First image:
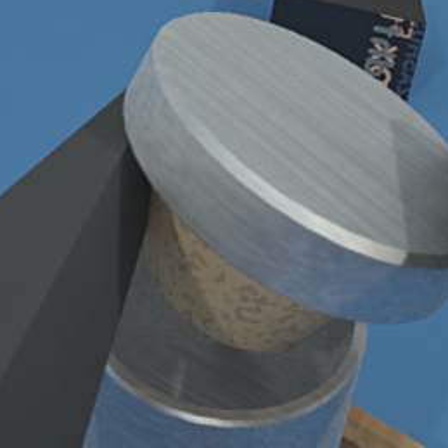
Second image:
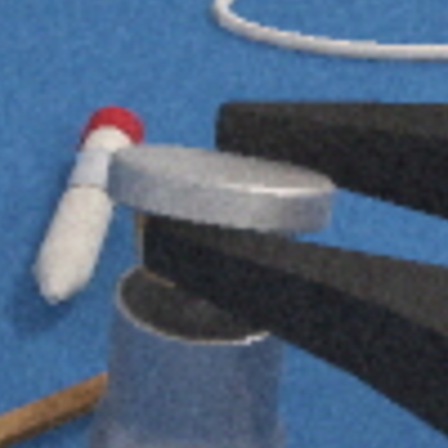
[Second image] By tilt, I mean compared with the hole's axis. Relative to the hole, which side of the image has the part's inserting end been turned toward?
Left
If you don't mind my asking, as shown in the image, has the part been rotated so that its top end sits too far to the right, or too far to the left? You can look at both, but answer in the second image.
Its top end sits 4° too far to the right.
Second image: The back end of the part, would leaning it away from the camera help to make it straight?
No
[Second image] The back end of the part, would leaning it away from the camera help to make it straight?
No
